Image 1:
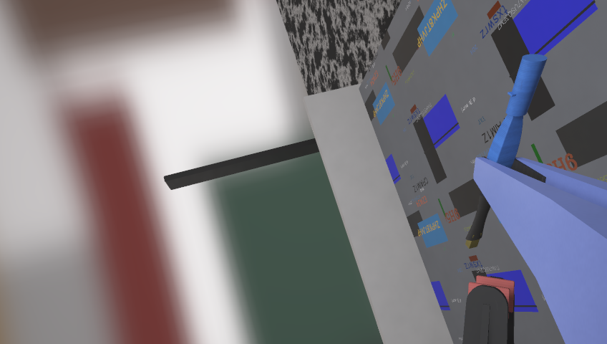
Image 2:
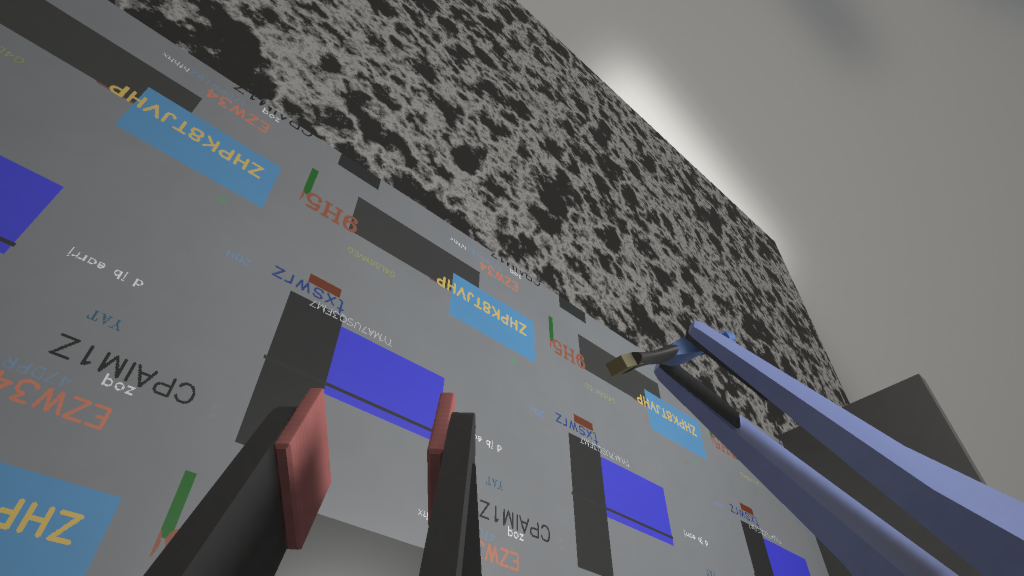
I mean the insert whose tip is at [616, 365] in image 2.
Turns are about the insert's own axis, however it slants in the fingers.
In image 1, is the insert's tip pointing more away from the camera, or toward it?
Away
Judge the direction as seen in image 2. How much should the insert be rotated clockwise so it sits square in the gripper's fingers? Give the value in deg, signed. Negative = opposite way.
-18
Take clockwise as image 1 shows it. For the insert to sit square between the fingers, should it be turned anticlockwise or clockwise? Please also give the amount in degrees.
Clockwise, 18°
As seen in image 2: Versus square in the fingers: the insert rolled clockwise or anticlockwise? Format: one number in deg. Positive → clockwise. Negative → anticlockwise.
18
